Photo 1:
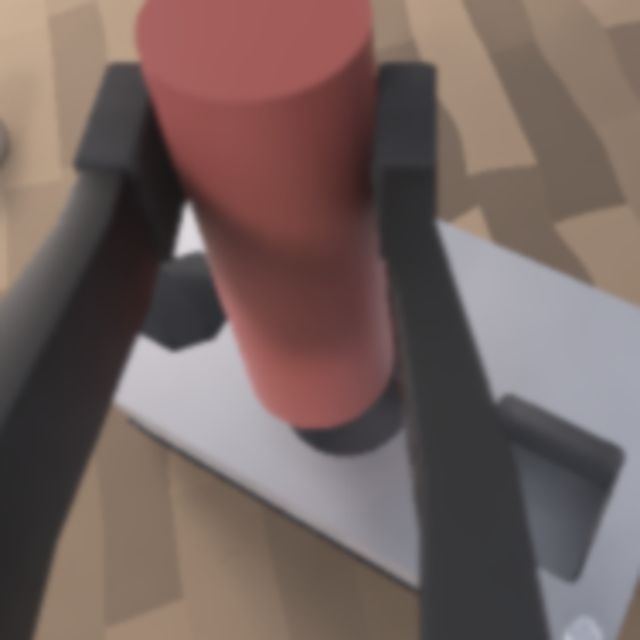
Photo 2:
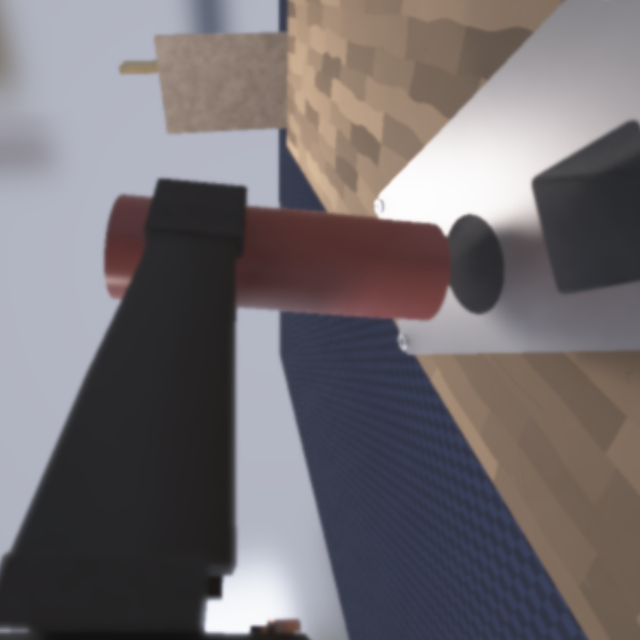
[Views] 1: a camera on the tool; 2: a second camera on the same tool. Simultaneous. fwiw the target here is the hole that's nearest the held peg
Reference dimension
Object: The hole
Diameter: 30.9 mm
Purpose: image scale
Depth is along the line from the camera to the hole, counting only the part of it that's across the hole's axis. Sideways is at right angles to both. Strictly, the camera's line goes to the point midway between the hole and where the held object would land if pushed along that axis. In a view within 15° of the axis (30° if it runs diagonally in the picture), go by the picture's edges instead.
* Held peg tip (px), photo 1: (320,358)
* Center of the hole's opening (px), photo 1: (349,384)
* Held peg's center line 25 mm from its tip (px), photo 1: (308,295)
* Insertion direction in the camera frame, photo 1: [0.08, 0.53, 0.85]
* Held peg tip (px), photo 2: (426,271)
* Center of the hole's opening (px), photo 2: (470,263)
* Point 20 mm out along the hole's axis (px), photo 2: (408,270)
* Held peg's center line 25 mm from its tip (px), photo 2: (347,265)
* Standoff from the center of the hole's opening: 12 mm
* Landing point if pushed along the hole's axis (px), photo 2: (462,267)
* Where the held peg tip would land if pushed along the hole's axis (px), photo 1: (330,375)
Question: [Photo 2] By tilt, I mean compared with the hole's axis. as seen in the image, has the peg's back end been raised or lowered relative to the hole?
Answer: it's been raised.
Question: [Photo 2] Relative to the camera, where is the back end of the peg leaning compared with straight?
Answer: Away from the camera
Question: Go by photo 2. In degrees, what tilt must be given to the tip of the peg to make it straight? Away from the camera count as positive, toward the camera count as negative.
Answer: +2.1°
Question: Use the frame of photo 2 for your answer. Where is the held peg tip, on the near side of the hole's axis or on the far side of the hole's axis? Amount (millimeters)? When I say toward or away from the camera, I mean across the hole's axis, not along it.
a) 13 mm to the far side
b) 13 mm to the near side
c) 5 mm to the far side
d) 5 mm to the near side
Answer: c
